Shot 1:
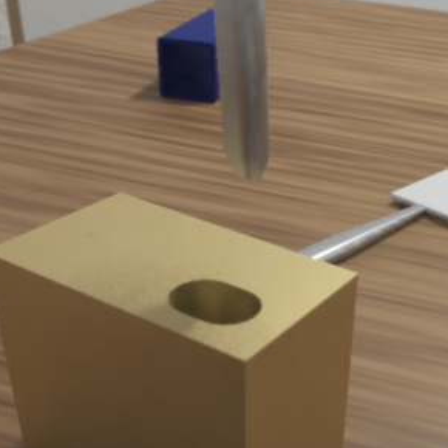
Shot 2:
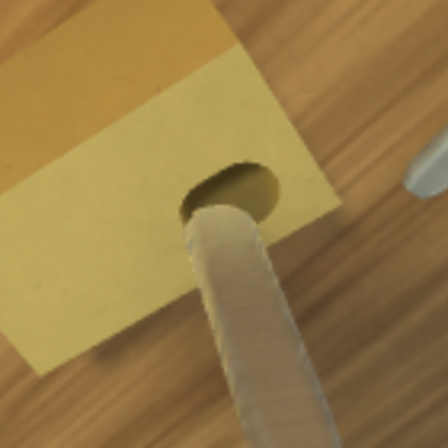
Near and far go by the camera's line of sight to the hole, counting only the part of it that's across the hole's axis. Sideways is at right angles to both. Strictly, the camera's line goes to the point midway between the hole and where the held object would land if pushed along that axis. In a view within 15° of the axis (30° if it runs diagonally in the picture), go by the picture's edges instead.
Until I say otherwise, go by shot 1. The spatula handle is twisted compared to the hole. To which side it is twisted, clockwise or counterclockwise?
Clockwise

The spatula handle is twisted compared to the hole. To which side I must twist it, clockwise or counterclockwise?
Counterclockwise

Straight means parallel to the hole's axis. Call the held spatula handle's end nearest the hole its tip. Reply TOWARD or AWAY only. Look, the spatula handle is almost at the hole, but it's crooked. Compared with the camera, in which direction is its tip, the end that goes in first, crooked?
TOWARD

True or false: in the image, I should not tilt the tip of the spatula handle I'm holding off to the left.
False

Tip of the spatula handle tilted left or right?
Right

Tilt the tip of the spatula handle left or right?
Left

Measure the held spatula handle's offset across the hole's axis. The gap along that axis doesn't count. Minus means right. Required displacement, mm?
6.0 mm

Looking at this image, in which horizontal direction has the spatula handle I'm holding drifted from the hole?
To the right.

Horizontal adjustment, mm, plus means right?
-6.0 mm

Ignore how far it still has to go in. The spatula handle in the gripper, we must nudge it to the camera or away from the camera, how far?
To the camera, 10.5 mm.

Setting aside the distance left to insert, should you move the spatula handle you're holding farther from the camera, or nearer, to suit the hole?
Nearer
